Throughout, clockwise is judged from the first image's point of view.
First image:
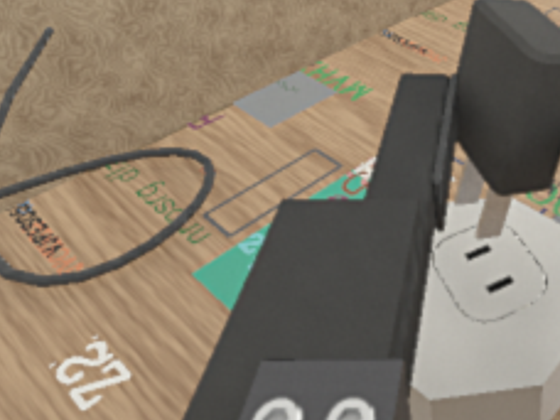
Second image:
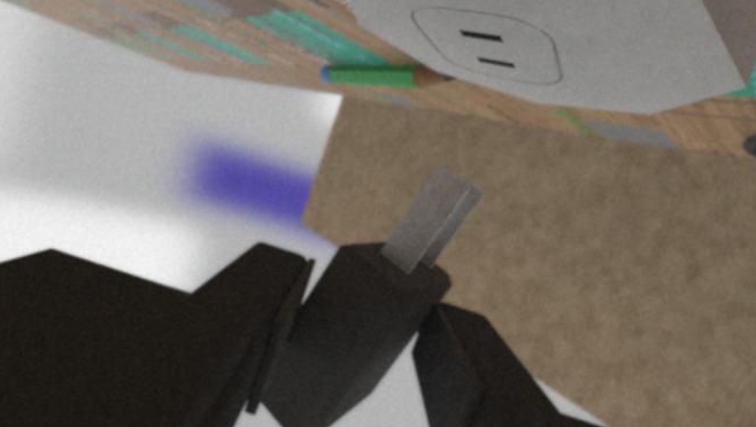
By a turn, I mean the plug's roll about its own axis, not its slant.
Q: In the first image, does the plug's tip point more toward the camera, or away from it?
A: away
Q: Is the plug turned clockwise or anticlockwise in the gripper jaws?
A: anticlockwise
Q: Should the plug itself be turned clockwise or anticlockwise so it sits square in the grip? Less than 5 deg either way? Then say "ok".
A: clockwise
